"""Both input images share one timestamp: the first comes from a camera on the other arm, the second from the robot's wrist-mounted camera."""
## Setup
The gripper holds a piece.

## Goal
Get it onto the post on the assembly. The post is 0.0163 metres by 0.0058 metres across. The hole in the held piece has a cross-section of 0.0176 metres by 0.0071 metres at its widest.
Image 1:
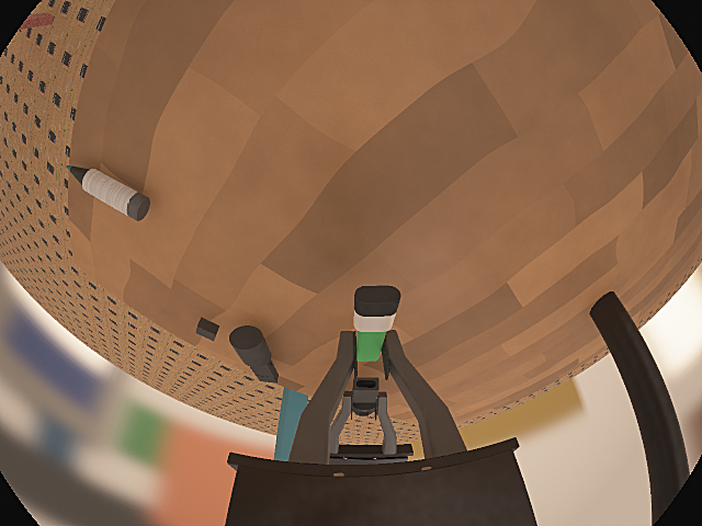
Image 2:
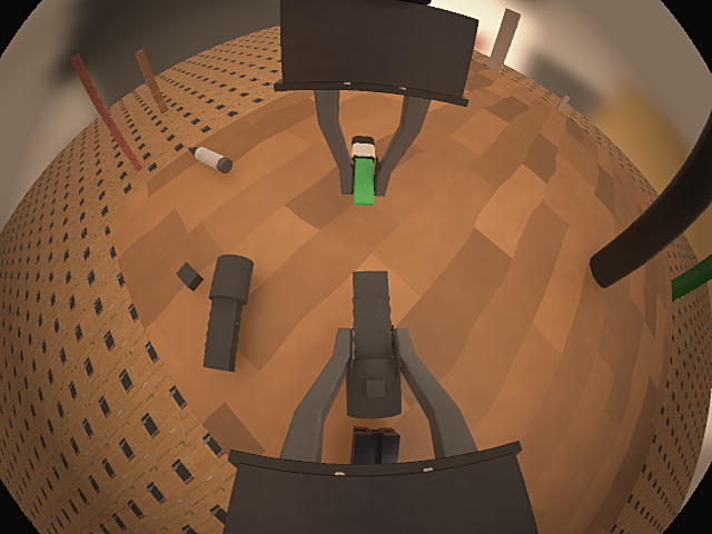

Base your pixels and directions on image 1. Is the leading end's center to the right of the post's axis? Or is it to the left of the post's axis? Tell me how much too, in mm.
Right, 4 mm
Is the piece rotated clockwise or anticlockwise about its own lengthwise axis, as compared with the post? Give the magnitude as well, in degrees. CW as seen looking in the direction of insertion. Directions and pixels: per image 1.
Anticlockwise, 3°
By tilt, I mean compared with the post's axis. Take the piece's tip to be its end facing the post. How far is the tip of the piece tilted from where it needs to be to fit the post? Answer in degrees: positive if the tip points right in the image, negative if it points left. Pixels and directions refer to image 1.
-2°
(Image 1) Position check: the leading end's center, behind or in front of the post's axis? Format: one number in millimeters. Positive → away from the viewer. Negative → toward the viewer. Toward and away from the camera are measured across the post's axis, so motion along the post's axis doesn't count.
-1
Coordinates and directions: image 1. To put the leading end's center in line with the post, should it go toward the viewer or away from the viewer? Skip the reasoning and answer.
Away
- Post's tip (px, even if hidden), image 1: (366, 358)
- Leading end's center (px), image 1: (366, 383)
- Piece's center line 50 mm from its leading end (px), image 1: (364, 396)
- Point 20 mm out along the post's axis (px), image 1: (365, 367)
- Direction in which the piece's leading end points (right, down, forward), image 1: [-0.04, -0.70, -0.72]
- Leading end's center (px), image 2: (369, 273)
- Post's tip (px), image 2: (364, 204)
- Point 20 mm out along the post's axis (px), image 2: (364, 227)
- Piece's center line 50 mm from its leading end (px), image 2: (372, 349)
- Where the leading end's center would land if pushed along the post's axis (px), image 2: (368, 203)
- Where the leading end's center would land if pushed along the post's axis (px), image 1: (371, 360)
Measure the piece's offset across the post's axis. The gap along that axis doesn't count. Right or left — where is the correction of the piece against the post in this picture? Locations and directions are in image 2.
Left
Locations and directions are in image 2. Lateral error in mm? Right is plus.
4 mm
